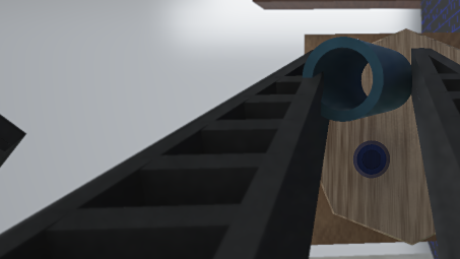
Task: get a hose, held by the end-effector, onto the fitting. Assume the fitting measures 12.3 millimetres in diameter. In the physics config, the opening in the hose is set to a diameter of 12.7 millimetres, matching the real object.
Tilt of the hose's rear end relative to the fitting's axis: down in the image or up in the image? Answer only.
Down

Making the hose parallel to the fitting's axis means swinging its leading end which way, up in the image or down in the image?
Down

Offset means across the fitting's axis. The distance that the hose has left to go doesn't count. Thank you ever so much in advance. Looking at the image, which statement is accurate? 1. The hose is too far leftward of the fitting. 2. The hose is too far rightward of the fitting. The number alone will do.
2

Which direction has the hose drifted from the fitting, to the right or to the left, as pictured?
It has drifted to the right.

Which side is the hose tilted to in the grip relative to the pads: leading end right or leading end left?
Right

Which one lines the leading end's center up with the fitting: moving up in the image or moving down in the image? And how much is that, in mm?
Down, 22 mm

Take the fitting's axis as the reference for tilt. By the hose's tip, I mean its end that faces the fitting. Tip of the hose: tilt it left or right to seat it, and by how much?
Left by 15°

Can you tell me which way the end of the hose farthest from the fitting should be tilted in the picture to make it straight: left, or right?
Right
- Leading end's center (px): (383, 79)
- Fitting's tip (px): (371, 159)
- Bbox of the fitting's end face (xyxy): [356, 144, 386, 174]
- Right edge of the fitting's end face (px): (386, 159)
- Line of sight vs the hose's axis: 14°

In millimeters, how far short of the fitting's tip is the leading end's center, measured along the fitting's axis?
Can't tell exactly when looking along the axis: probably 26 to 44 mm. A side view would settle it.
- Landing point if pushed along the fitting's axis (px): (381, 92)
